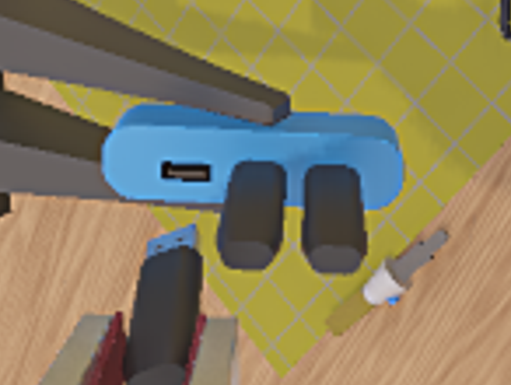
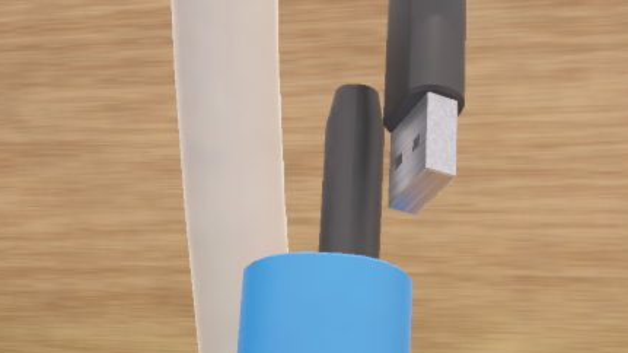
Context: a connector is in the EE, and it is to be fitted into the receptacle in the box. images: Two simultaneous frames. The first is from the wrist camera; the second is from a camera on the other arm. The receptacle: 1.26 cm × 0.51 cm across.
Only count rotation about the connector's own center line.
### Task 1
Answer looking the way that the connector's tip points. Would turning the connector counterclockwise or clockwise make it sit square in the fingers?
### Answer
Clockwise
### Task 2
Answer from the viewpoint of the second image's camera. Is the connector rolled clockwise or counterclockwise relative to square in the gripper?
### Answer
Clockwise
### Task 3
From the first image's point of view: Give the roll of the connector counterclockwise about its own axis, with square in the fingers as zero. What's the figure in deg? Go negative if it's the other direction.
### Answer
21
